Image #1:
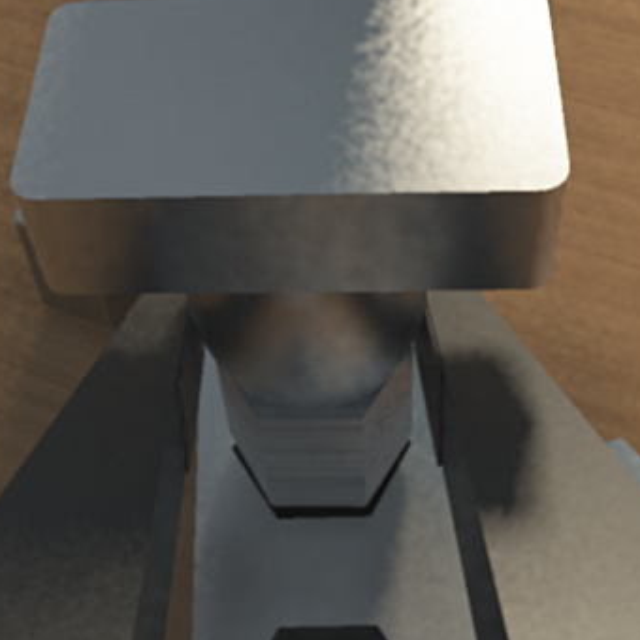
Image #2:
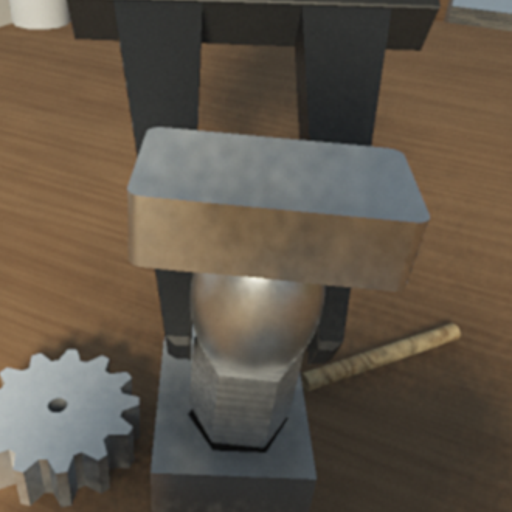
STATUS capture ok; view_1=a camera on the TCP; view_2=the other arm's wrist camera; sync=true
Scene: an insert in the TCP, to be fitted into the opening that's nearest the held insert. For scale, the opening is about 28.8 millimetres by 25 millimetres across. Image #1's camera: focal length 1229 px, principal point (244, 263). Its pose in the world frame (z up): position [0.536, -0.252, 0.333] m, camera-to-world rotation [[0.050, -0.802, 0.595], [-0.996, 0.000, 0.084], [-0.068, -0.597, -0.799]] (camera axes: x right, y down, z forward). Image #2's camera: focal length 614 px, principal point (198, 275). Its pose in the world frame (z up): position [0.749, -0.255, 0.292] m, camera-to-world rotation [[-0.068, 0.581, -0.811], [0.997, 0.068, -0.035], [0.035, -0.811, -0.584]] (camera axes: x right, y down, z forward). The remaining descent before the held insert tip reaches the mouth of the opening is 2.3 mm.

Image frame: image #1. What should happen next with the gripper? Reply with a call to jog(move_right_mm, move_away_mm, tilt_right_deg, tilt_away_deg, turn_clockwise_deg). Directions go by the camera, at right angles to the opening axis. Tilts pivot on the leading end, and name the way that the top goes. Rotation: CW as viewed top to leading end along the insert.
jog(0.0, -0.1, 2, -2, -3)
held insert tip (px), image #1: (320, 438)
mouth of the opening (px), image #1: (321, 445)
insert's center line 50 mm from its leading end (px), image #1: (301, 237)
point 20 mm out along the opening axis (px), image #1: (318, 380)
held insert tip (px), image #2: (238, 410)
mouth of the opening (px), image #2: (238, 416)
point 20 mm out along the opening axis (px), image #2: (243, 365)
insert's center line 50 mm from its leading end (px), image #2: (260, 270)
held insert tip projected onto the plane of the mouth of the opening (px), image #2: (238, 416)
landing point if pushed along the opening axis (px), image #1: (321, 445)
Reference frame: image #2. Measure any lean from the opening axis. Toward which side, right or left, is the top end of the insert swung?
right
